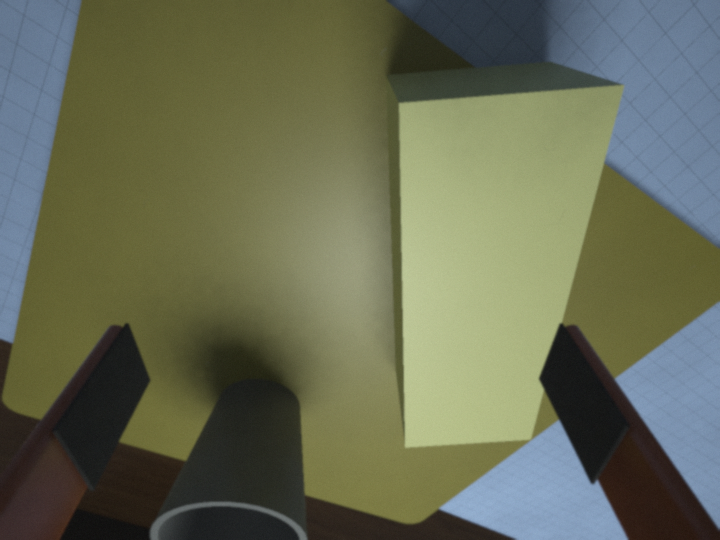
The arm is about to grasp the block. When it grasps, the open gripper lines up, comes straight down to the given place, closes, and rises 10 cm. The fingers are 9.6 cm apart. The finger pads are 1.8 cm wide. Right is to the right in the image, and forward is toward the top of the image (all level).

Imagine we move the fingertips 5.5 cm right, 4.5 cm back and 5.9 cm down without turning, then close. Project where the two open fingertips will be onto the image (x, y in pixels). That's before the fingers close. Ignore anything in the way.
(367, 326) and (594, 326)

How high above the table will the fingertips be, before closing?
4.9 cm

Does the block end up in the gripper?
Yes.
